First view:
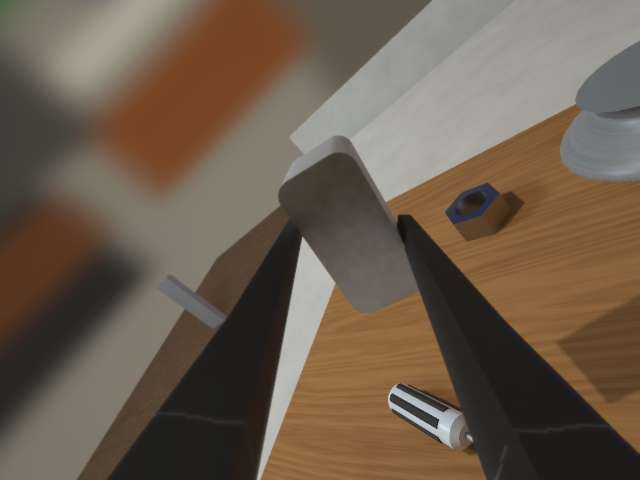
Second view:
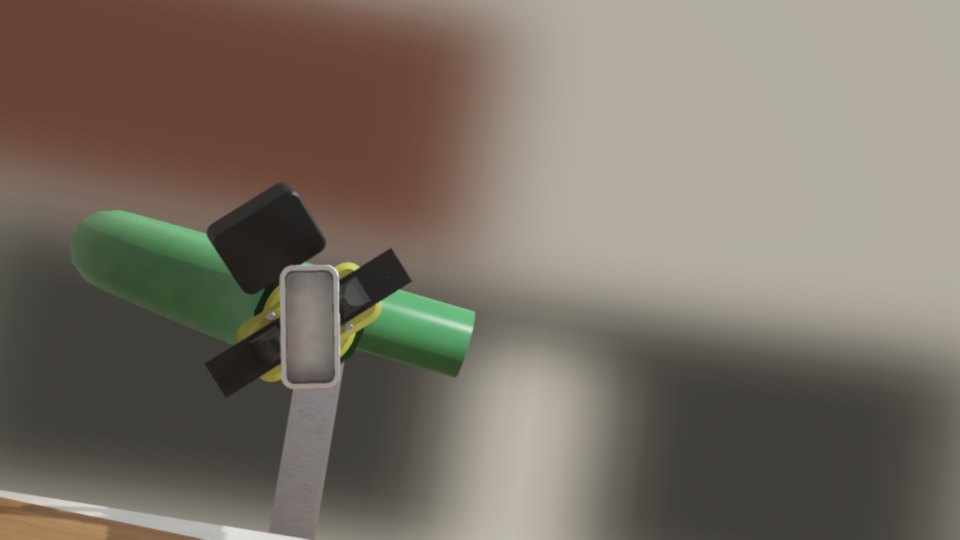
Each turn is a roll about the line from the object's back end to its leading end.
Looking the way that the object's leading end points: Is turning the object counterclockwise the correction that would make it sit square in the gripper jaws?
No
